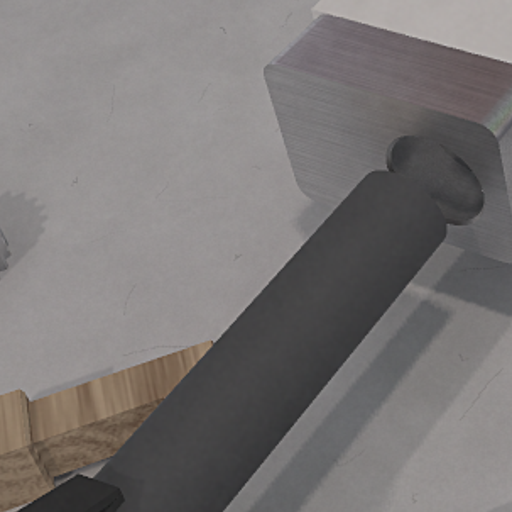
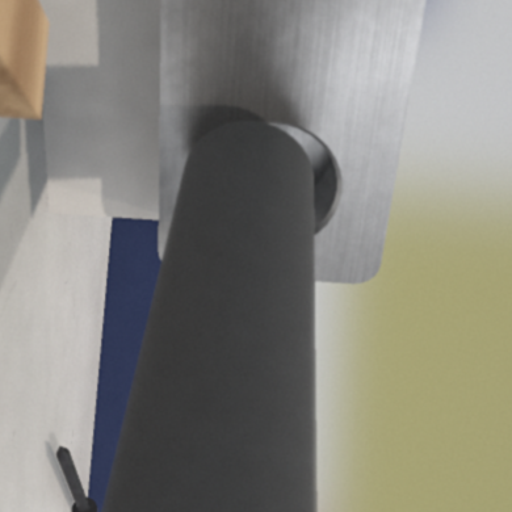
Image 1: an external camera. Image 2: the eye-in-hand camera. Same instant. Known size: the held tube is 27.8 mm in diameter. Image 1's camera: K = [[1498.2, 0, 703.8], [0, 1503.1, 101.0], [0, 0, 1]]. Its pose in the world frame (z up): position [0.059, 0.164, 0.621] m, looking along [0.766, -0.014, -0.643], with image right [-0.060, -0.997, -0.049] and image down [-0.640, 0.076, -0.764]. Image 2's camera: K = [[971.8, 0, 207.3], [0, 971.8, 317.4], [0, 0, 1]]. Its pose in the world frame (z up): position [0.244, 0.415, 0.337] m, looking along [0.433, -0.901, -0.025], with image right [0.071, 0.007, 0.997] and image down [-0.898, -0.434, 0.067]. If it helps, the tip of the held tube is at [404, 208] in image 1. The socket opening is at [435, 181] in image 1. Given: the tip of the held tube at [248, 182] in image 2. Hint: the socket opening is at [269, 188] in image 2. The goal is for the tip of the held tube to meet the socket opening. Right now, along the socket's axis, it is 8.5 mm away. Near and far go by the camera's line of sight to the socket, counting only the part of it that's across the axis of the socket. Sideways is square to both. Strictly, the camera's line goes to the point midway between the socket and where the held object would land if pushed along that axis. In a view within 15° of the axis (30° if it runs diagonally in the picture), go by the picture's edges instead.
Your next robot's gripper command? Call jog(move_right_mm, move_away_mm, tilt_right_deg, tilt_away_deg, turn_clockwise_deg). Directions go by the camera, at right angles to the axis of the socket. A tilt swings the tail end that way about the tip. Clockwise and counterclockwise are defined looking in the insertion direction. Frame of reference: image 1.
jog(1.5, -7.3, 0, -2, 0)
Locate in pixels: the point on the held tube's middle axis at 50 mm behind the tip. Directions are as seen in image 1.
[291, 340]
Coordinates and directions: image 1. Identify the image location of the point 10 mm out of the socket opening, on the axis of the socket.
[415, 204]
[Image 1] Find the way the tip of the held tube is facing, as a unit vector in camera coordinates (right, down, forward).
[0.44, -0.62, 0.66]
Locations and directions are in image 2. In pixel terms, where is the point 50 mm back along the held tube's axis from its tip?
[233, 315]
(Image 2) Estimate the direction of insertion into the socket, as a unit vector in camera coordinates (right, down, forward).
[0.06, -0.58, 0.81]
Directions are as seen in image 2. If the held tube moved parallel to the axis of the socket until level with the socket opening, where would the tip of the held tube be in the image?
[249, 163]
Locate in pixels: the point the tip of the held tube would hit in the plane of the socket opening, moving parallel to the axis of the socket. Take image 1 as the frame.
[421, 189]
